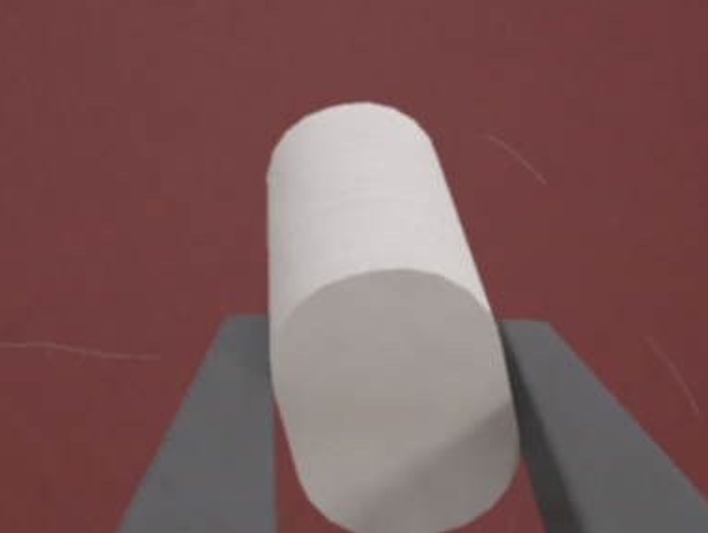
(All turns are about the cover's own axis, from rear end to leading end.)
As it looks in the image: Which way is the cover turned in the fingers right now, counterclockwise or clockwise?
Counterclockwise
